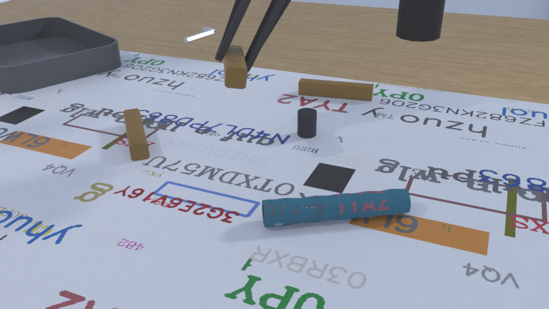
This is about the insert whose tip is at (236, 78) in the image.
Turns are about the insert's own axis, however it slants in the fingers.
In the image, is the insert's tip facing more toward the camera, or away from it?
toward
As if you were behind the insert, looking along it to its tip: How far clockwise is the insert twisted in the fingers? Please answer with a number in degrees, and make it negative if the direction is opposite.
20
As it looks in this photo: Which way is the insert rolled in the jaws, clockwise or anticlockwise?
anticlockwise
